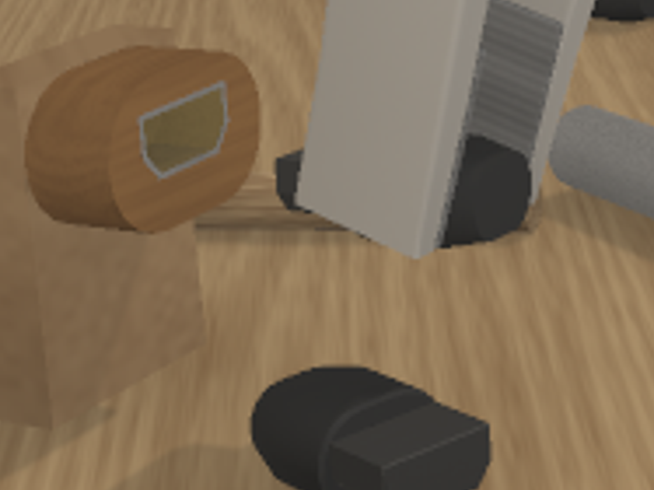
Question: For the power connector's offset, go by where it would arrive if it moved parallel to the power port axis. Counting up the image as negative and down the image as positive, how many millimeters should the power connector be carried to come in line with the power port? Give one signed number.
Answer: -3.8 mm
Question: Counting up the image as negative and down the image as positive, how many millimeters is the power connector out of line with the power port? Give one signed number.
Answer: +3.8 mm
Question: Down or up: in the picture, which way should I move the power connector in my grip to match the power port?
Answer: up
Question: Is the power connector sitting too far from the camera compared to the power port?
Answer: Yes
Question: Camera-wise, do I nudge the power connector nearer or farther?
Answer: nearer
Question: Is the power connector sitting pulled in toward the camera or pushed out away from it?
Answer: Pushed out away from the camera, 3.6 mm.
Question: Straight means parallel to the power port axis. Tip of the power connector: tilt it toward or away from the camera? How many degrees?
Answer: Away, 3.3°
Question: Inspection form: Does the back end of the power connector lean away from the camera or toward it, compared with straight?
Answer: The back end leans 3.3° away from the camera.
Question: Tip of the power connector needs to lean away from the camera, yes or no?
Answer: Yes
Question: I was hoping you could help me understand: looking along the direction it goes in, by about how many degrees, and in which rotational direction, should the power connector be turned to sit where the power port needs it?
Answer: 4.8° counterclockwise
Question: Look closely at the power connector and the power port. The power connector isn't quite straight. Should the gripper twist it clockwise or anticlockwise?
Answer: anticlockwise
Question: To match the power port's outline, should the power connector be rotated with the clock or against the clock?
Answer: against
